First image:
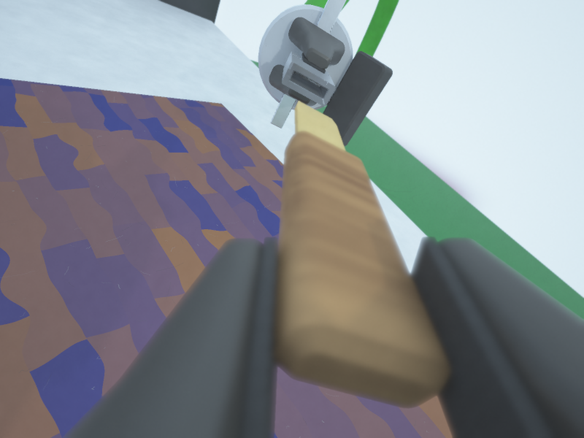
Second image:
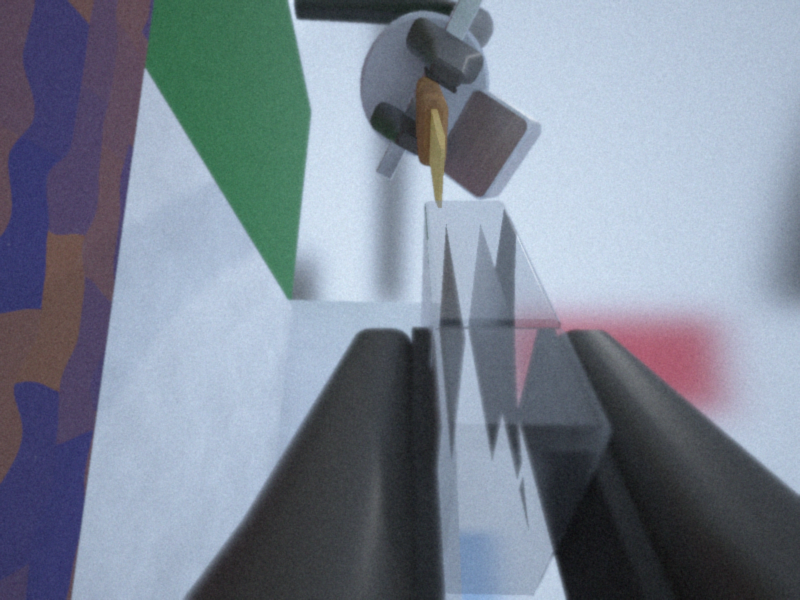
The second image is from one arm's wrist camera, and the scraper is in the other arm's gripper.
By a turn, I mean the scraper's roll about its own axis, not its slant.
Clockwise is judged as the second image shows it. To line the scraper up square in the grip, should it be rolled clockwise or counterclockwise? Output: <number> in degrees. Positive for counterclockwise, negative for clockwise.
-28

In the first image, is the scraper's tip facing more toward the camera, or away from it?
Away

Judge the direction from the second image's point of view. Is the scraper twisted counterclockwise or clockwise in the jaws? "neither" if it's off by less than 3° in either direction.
Counterclockwise
